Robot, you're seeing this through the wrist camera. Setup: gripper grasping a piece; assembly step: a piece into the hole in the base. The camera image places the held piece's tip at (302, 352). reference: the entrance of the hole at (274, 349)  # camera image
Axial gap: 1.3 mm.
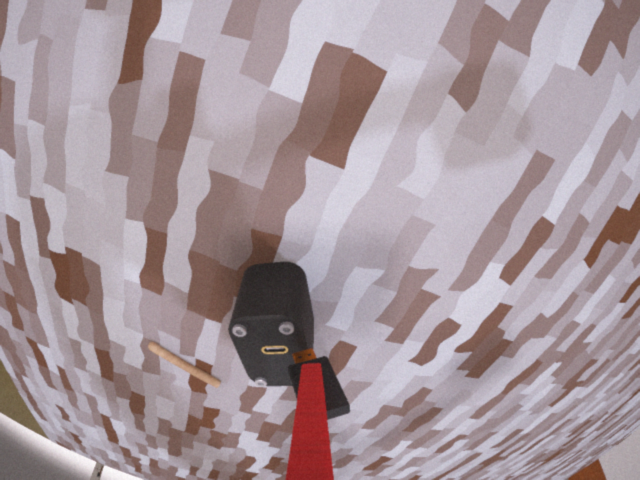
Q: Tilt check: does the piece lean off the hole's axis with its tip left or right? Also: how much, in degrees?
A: left, 16°
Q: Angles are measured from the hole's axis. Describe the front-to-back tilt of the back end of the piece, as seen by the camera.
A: Leaning toward the camera
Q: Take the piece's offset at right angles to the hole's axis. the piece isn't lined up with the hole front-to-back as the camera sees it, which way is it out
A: forward, toward the camera
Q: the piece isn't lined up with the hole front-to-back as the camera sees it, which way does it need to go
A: back, away from the camera
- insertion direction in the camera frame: [0.01, -0.54, 0.84]
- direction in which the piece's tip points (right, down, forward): [-0.28, -0.41, 0.87]
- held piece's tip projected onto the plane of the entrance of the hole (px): (303, 349)
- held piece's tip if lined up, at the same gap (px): (274, 352)
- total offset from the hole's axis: 10.9 mm
